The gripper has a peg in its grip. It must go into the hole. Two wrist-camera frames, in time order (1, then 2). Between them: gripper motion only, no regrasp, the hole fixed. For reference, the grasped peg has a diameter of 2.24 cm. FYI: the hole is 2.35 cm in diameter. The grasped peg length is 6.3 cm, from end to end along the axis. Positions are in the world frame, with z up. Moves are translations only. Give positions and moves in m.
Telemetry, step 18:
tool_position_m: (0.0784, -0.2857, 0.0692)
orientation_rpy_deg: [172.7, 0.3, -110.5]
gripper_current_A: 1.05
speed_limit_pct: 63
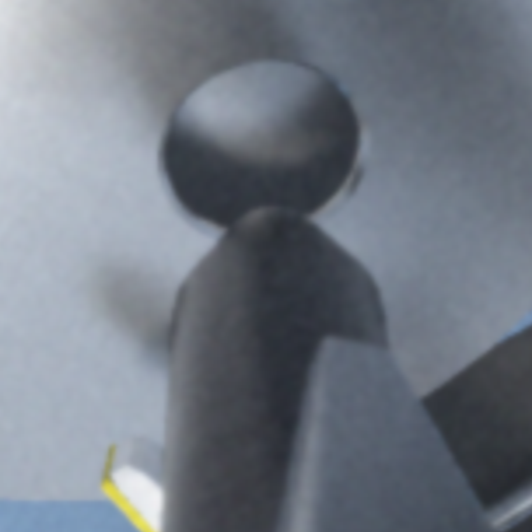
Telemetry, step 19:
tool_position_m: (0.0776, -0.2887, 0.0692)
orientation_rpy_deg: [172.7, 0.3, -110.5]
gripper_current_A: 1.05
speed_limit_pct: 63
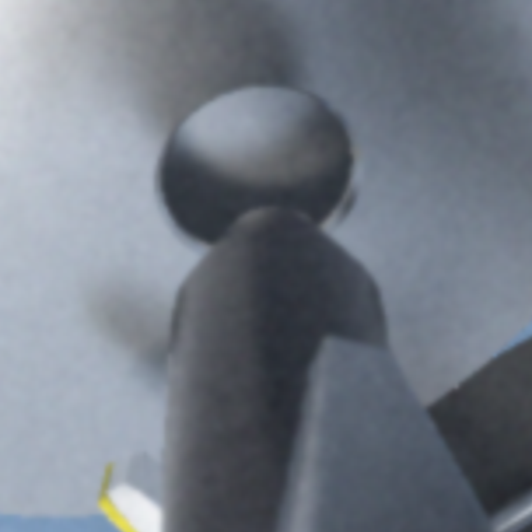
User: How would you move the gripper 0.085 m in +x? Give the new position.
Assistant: (0.1626, -0.2887, 0.0692)
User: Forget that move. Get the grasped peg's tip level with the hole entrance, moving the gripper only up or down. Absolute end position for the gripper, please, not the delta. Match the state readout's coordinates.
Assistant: (0.0776, -0.2887, 0.0570)
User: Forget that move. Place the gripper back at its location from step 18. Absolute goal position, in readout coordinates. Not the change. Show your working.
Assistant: Now at (0.0776, -0.2887, 0.0692)
Move by (0.0008, 0.0030, 0.0000)
x: 0.0776 + 0.0008 = 0.0784
y: -0.2887 + 0.0030 = -0.2857
z: 0.0692 + 0.0000 = 0.0692
Answer: (0.0784, -0.2857, 0.0692)
